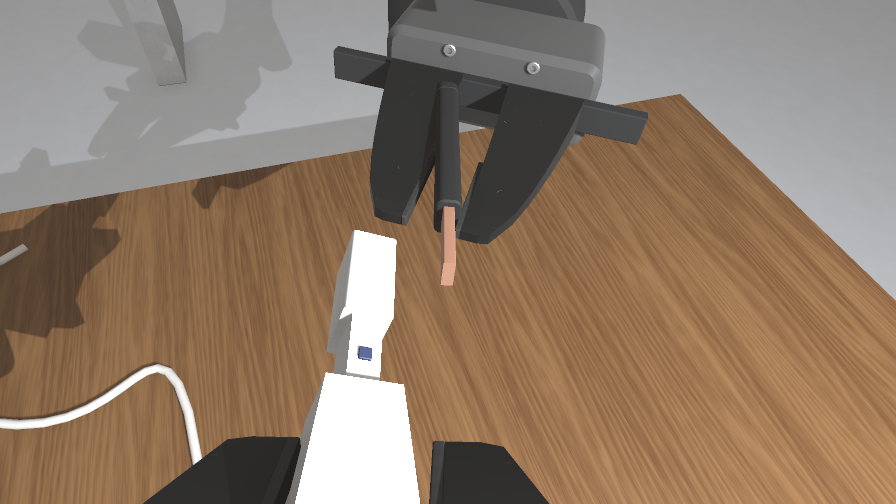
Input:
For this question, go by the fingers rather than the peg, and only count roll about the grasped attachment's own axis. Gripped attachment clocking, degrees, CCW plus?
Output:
-21°

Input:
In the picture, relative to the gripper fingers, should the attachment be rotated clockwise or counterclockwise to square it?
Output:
It should be rotated counterclockwise.

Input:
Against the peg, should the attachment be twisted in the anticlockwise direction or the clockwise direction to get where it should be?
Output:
anticlockwise

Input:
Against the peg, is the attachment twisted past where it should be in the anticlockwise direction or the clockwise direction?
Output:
clockwise

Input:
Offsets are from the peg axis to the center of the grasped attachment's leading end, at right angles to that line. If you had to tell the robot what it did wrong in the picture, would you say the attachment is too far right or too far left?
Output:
I'd say it's too far left.

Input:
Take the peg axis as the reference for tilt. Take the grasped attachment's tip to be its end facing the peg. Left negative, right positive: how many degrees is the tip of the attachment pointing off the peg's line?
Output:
-2°

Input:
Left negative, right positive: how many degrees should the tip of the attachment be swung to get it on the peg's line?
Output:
2°

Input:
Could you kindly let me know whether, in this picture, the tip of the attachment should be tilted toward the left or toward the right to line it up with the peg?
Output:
The tip should be tilted toward the right.

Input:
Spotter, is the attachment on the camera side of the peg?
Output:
Yes

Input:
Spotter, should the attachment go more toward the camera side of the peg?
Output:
No
